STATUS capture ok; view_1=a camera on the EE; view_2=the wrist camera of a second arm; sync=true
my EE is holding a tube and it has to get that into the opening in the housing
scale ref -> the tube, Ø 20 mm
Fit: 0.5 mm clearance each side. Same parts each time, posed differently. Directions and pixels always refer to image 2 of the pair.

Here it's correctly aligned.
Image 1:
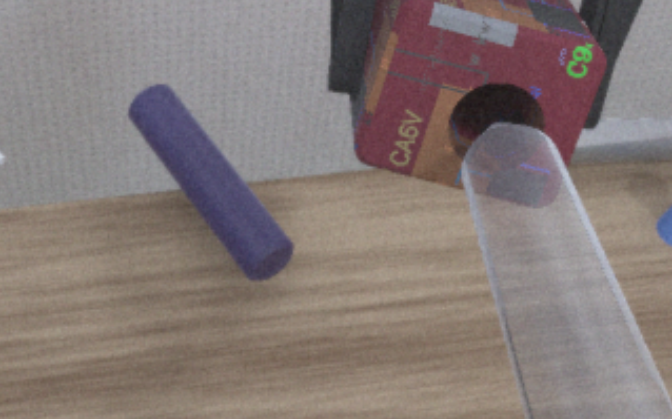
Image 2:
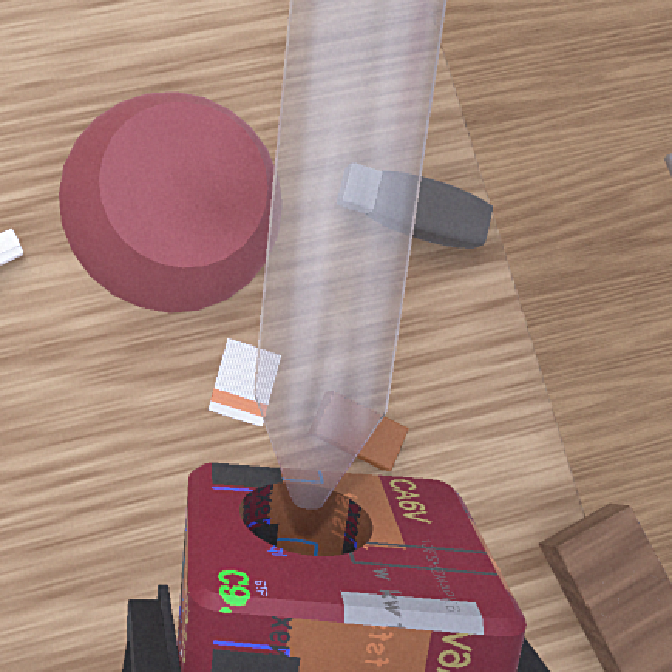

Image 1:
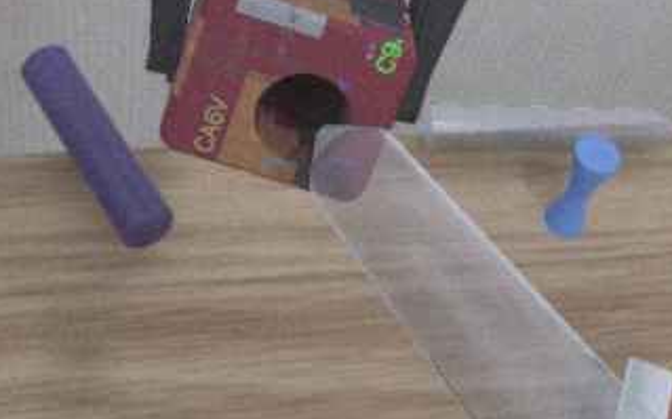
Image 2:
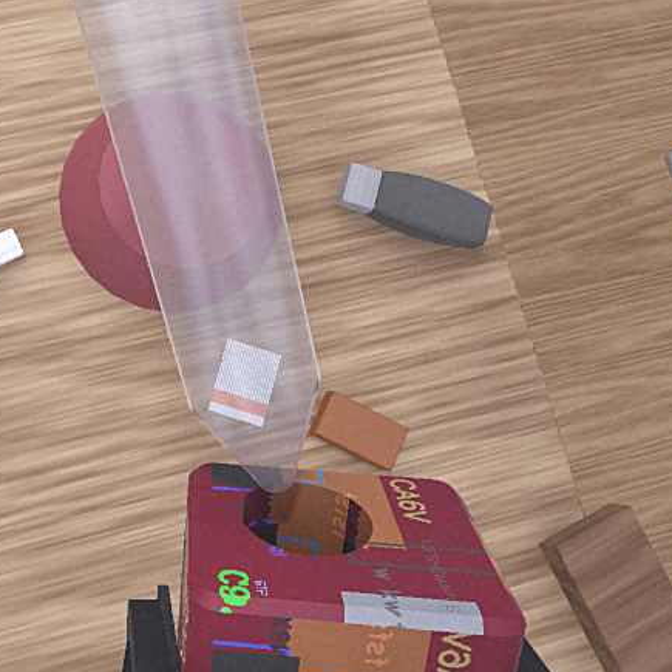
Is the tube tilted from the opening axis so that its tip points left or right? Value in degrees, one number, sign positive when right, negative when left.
15.9
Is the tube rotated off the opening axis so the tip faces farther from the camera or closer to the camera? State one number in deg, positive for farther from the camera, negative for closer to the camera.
9.7
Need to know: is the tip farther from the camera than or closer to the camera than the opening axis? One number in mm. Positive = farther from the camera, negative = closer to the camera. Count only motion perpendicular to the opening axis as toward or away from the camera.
-1.6
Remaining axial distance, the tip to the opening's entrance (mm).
6.2 mm
